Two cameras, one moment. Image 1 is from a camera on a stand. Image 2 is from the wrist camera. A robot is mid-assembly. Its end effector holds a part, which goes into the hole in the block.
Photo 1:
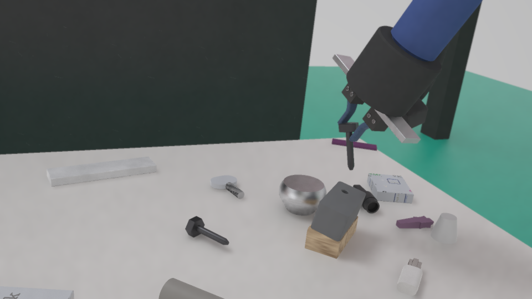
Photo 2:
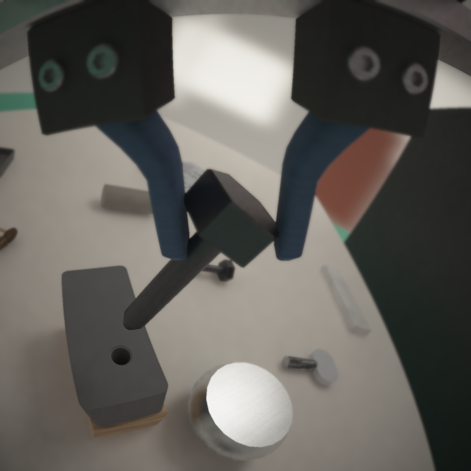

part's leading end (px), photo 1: [351, 169]
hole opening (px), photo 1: [345, 191]
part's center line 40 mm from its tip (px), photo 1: [348, 130]
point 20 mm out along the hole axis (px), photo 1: [351, 174]
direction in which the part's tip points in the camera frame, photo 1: [0.08, 0.99, 0.13]
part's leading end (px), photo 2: [128, 324]
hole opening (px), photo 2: [120, 355]
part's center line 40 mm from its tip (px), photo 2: [222, 228]
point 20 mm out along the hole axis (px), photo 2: [117, 325]
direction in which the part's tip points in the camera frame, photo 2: [-0.68, 0.66, 0.31]
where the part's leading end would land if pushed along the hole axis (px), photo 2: [129, 360]
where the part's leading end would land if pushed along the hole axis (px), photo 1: [343, 189]
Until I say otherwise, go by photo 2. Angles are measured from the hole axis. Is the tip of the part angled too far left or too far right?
Too far left
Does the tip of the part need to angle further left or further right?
Further right
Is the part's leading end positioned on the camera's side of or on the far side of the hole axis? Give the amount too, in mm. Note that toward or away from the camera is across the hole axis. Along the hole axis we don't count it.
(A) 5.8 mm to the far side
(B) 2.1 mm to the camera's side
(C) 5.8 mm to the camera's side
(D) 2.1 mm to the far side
B
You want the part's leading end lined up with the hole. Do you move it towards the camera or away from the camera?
away
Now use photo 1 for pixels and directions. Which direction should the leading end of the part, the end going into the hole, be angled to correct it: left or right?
left
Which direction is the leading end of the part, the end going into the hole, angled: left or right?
right
